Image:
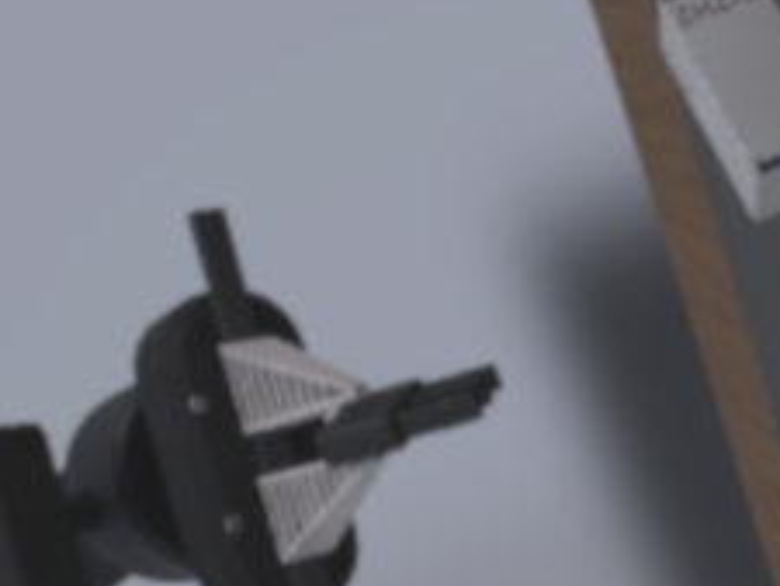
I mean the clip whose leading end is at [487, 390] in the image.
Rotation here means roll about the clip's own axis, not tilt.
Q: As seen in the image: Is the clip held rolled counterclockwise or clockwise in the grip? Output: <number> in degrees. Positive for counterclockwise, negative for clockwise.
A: 19

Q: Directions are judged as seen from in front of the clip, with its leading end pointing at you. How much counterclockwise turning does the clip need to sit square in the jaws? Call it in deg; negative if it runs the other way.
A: -19
